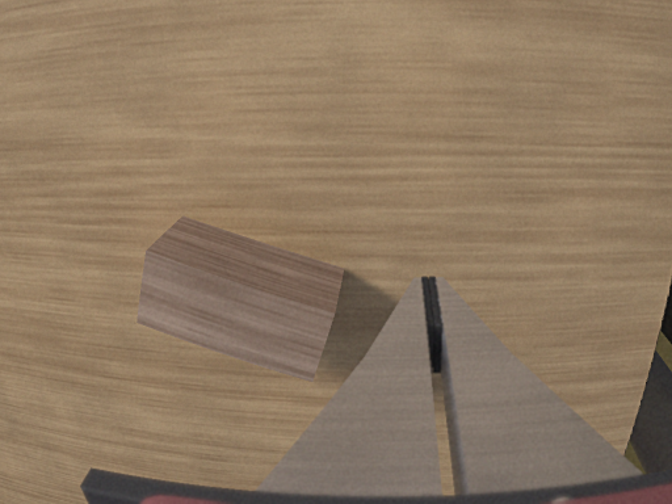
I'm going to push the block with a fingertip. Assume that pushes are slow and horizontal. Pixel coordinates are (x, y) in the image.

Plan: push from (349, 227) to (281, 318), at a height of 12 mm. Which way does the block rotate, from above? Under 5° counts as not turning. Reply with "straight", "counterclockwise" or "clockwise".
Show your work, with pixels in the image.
In the image, it goes mostly down.
The center of mass is at (242, 295). Projected to the push's height, it's at (247, 285).
The push's line passes right of the center of mass.
Pushing down, right of the center of mass, turns it clockwise.
Answer: clockwise
